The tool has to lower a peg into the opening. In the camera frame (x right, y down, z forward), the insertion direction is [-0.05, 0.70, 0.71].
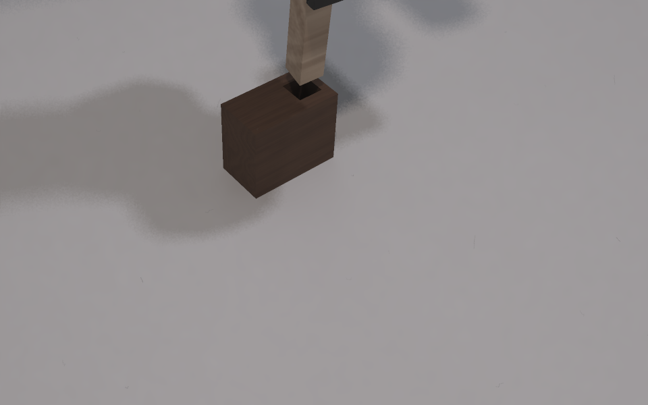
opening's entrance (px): (302, 87)
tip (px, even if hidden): (304, 72)
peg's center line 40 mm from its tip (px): (309, 22)
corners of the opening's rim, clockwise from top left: (282, 86), (304, 75), (321, 89), (300, 100)
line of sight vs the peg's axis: 42°
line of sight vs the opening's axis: 51°
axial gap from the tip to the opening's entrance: 10.9 mm
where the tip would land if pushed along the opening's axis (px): (303, 87)
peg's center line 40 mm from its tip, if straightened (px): (306, 13)
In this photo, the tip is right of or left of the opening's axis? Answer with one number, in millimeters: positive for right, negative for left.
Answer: 0.8
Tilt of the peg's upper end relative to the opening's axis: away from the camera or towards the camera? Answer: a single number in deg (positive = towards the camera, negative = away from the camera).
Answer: 11
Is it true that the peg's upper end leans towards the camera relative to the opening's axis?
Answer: yes
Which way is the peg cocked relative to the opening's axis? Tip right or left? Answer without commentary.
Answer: left
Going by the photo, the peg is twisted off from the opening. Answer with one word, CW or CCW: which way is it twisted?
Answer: CW
